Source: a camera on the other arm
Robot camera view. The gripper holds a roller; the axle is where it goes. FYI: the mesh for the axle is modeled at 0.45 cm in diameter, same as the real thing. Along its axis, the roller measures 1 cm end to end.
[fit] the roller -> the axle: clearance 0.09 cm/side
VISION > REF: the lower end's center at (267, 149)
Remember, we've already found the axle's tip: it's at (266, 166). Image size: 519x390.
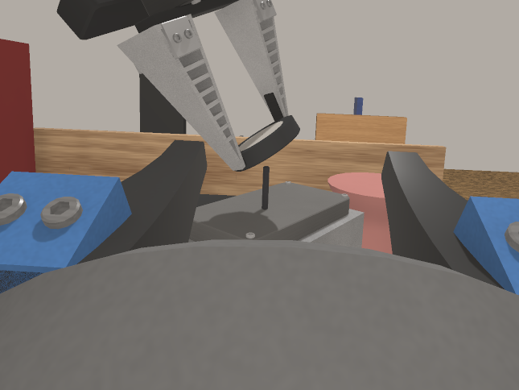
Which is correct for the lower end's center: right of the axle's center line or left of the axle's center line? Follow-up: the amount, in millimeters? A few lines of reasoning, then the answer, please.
Lower end at (267, 149), axle at (266, 166)
Gap along the axis ≈ 14.2 mm
Pushed straight on, it lands at (266, 170)
Its miss has a component of 0.7 px right
Scale that way ≈ 1.47 px/mm
Offset = 0.7 / 1.47 = 0.5 mm
So: 0.5 mm right
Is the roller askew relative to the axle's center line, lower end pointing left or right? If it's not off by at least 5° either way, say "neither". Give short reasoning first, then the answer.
Lower end at (267, 149)
10 mm back along its center line: (259, 137)
If it were straight, that would be at (268, 134)
The difference has a component of 8.7 px left
At about 1.53 px/mm, that's 8.7 / 1.53 = 5.7 mm
Its tail end leans asin(5.7 / 10) = 35° that way, so its lower end points right
So: Right
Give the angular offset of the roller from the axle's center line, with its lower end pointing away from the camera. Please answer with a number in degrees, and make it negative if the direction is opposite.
4
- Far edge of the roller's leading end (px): (266, 142)
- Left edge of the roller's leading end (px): (235, 169)
